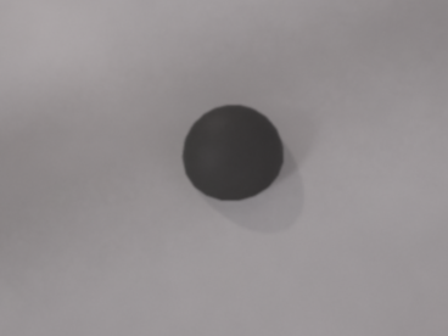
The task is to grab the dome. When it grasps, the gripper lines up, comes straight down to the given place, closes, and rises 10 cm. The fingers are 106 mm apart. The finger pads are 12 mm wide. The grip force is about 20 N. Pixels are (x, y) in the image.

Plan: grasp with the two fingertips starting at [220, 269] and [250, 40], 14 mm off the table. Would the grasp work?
No.
